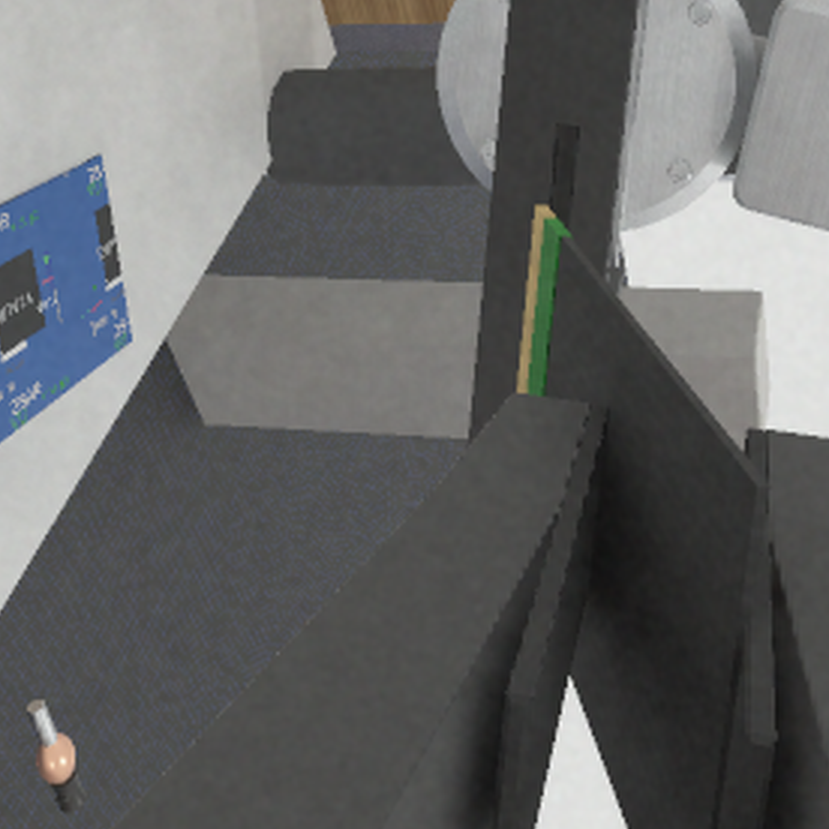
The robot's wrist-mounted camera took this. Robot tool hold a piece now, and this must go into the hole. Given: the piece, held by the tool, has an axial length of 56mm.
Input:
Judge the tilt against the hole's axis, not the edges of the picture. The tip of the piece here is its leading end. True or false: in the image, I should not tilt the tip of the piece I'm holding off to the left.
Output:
True

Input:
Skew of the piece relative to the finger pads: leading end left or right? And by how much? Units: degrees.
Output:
20 degrees left

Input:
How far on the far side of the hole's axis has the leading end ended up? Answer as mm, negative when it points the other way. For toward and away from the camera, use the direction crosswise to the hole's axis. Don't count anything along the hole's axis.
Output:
-0.2
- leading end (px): (525, 360)
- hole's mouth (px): (554, 253)
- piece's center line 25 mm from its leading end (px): (588, 481)
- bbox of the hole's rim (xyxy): [532, 126, 577, 375]
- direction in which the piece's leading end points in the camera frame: [-0.25, -0.21, 0.95]
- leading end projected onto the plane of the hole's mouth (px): (556, 251)
